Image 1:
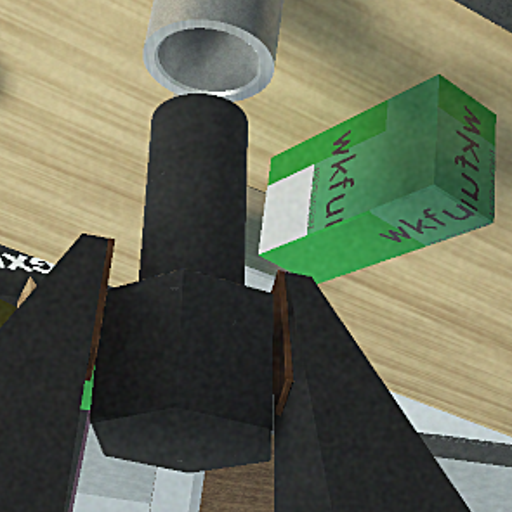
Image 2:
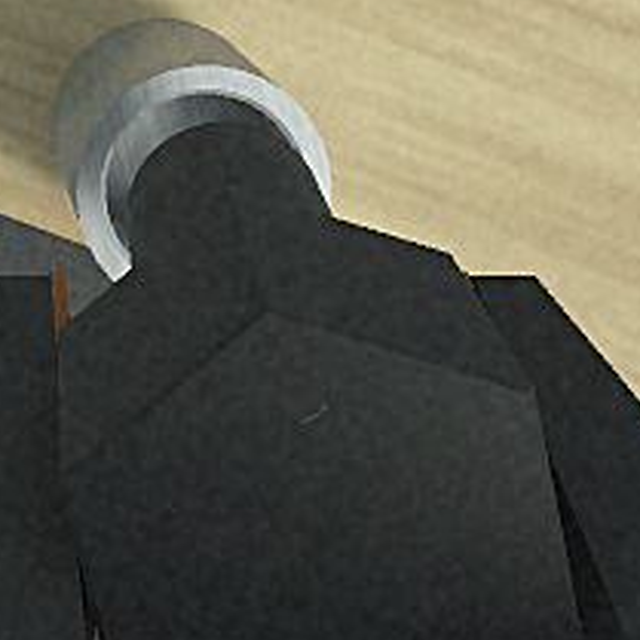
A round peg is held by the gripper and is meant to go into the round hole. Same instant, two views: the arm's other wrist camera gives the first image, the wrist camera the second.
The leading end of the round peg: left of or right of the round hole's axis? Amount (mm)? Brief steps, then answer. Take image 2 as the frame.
Tip at x=224, y=216, round hole at x=204, y=191
Gap along the axis ≈ 14.4 mm
Pushed straight in, it lands at x=199, y=181
Its miss has a component of 4.6 px left
Scale that way ≈ 9.17 px/mm
Offset = 4.6 / 9.17 = 0.5 mm
So: 0.5 mm left
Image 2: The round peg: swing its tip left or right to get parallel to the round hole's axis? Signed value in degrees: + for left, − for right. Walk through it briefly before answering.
Tip at x=224, y=216
50 mm back along its center line: x=285, y=434
If it were straight, that would be at x=349, y=396
The difference has a component of 61.7 px left
At about 13.52 px/mm, that's 61.7 / 13.52 = 4.6 mm
Its tail end leans asin(4.6 / 50) = 5° that way, so its tip points right
So: 5
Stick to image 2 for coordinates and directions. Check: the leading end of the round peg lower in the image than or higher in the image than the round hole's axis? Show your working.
Tip at x=224, y=216, round hole at x=204, y=191
Gap along the axis ≈ 14.4 mm
Pushed straight in, it lands at x=199, y=181
Its miss has a component of 10.2 px up in the image
Scale that way ≈ 9.02 px/mm
Offset = 10.2 / 9.02 = 1.1 mm
So: higher
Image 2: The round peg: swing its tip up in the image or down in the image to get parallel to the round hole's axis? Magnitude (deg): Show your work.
Tip at x=224, y=216
50 mm back along its center line: x=285, y=434
If it were straight, that would be at x=349, y=396
The difference has a component of 39.2 px down in the image
At about 13.17 px/mm, that's 39.2 / 13.17 = 3.0 mm
Its tail end leans asin(3.0 / 50) = 3° that way, so its tip points up in the image
So: 3° down
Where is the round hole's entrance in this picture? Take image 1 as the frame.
x=208, y=63
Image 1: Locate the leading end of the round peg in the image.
x=199, y=123
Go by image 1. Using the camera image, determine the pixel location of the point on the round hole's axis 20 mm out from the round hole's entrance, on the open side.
x=194, y=142
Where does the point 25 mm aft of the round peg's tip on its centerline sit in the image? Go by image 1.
x=194, y=227
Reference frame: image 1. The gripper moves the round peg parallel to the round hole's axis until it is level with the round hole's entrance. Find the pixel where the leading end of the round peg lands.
x=209, y=67
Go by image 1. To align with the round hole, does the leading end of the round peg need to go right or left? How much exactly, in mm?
0.4 mm left
